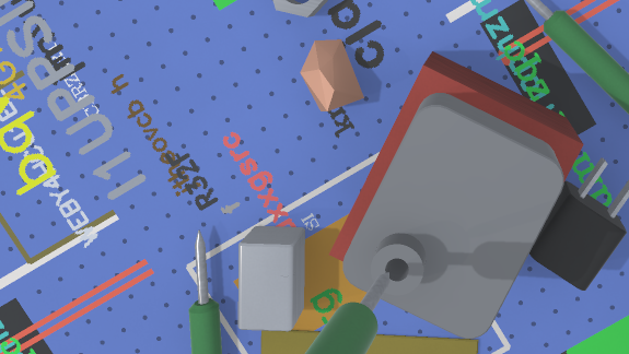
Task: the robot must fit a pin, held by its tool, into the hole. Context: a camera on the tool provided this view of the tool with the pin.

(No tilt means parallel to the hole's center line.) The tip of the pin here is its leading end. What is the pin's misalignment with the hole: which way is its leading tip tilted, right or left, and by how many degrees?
Right, 7 degrees
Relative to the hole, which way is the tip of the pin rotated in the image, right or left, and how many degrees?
Right, 7 degrees
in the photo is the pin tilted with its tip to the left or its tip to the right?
right
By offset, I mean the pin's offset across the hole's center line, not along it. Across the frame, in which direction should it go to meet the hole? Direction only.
right
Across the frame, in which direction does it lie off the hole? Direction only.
left
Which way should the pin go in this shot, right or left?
It should go right.
